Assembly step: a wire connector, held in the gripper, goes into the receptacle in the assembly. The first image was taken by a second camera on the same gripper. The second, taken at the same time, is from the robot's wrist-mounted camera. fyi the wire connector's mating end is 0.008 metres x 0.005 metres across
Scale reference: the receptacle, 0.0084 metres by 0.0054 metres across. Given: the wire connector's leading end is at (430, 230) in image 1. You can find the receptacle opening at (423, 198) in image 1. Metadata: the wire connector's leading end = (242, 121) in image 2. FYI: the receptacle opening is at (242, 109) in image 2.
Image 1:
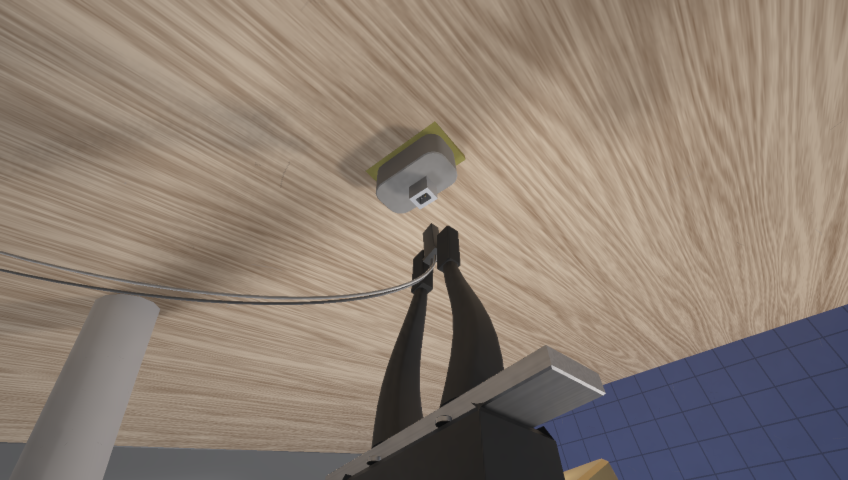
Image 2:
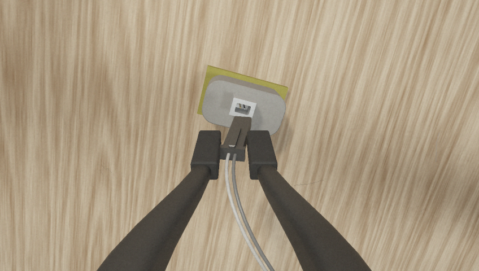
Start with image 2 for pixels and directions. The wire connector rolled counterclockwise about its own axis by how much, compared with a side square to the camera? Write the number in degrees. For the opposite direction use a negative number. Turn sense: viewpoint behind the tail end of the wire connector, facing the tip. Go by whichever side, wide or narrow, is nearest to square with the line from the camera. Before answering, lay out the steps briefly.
Across its tip, its midline runs from (234, 120) to (251, 121)
Square to the camera, that would run from (234, 118) to (251, 123)
So it's rolled about 16° counterclockwise
Answer: 16

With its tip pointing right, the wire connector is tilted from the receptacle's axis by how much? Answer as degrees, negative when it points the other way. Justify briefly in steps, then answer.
Tip at (242, 121)
20 mm back along its center line: (235, 144)
If it were straight, that would be at (246, 137)
The difference has a component of 11.9 px left
At about 2.55 px/mm, that's 11.9 / 2.55 = 4.7 mm
Its tail end leans asin(4.7 / 20) = 14° that way, so its tip points right
Answer: 14

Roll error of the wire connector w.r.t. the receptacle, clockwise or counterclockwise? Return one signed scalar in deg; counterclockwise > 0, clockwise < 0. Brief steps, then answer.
Across its tip, its midline runs from (234, 120) to (251, 121)
Matched to the receptacle, that would run from (234, 118) to (251, 123)
So it's rolled about 15° counterclockwise
Answer: 15

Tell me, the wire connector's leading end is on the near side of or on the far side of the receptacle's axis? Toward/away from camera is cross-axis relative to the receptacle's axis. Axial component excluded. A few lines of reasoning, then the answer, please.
Image 2: tip at (242, 121), receptacle at (242, 109)
Image 1: tip at (430, 230), receptacle at (423, 198)
Let g be the gap along the axis, d the offset away from image 2's camera, and s the offset to the right in image 2
s ≈ -1.1 mm
In image 2 it looks 5.4 mm out along the axis: 0.28 g + 0.96 d + 0.01 s = 5.4
In image 1 it looks 17.0 mm out along the axis: 0.62 g - 0.38 d + 0.69 s = 17.0
Solving: g = 27.2 mm, d = -2.3 mm
Answer: Near side

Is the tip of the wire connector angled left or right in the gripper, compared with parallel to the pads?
Right

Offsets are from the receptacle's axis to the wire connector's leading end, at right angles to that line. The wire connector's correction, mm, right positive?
1.1 mm

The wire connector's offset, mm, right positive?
-1.1 mm

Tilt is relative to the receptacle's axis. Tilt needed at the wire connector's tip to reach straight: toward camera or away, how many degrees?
Away, 7°

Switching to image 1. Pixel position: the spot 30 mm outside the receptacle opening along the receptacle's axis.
(425, 234)

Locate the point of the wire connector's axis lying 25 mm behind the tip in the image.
(433, 255)

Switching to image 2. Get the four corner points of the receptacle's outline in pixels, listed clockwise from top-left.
(236, 102), (251, 106), (248, 115), (234, 111)

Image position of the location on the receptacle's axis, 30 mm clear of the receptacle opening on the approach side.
(246, 127)

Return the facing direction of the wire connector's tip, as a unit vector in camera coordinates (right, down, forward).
[0.18, -0.51, 0.84]

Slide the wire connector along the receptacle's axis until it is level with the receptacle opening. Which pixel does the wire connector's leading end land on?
(240, 105)

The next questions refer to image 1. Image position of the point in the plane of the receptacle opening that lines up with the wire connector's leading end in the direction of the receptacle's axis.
(428, 198)
